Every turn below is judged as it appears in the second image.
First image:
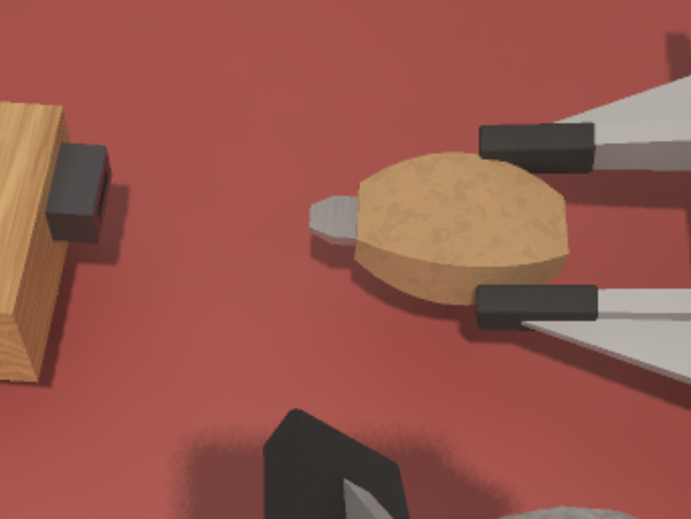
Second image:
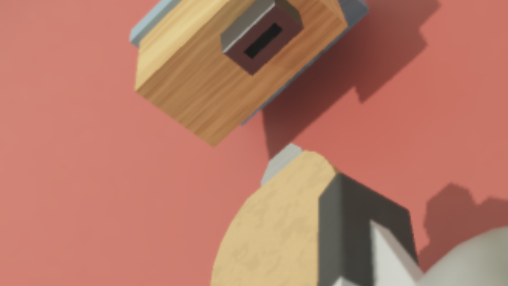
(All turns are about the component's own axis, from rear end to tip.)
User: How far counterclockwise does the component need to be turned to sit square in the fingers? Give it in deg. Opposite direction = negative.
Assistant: 15

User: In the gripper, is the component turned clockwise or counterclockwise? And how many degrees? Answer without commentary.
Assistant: clockwise, 15 degrees

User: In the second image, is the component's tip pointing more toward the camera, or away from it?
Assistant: away
